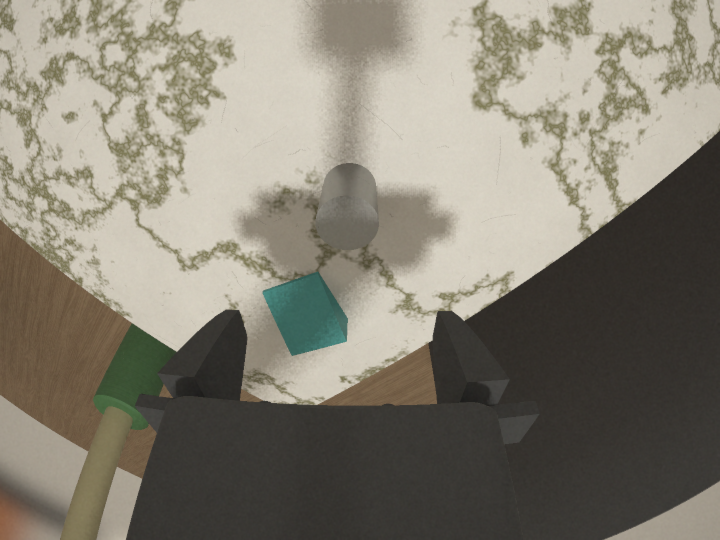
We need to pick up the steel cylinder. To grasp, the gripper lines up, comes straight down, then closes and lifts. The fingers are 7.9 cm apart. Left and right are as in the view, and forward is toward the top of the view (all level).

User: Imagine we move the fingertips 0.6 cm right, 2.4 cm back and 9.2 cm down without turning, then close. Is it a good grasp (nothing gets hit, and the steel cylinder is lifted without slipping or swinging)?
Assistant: No.

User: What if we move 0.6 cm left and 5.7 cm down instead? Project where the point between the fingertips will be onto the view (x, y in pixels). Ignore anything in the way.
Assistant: [331, 245]

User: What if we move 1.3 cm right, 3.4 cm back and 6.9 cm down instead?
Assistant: [367, 281]

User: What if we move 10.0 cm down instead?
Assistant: [346, 206]

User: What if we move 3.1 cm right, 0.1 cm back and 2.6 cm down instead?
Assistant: [409, 284]
